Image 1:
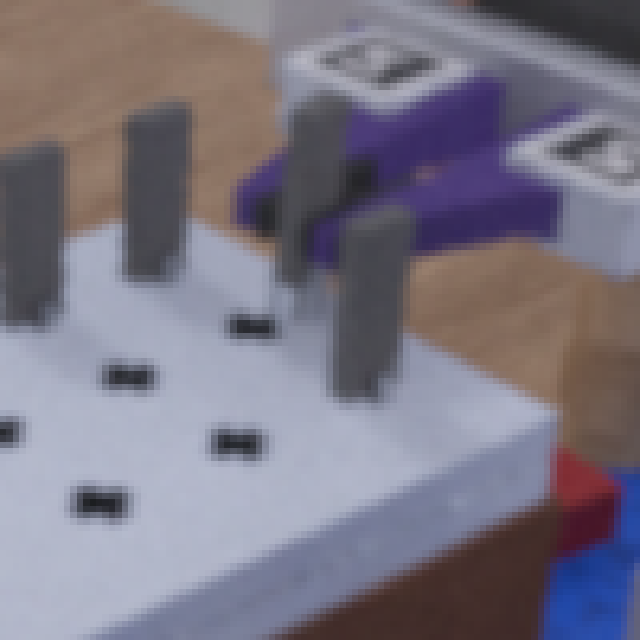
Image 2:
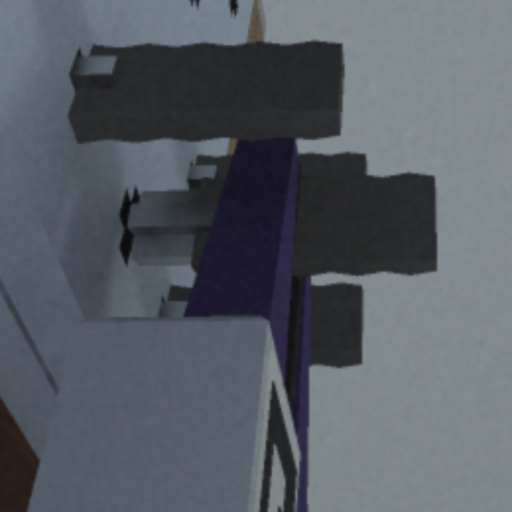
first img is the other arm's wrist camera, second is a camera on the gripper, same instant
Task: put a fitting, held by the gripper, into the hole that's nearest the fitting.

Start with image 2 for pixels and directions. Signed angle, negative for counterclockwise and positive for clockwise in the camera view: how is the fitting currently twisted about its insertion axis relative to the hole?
-16°
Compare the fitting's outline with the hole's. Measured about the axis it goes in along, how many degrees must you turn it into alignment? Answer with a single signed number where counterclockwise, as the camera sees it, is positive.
-16 degrees
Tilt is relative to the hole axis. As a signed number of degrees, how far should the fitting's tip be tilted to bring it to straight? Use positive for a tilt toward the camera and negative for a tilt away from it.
+2°
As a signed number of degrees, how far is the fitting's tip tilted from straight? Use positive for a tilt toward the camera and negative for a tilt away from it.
-2°
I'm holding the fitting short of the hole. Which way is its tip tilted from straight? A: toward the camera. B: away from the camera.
B
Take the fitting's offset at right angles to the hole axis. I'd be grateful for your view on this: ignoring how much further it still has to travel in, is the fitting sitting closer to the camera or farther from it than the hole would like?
closer
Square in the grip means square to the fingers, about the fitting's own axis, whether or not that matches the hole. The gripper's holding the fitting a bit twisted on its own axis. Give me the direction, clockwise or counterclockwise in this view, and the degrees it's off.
Counterclockwise, 13°
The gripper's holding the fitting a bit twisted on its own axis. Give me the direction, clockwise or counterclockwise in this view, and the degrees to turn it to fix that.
Clockwise, 13°
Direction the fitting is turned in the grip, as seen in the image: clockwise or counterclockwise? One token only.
counterclockwise
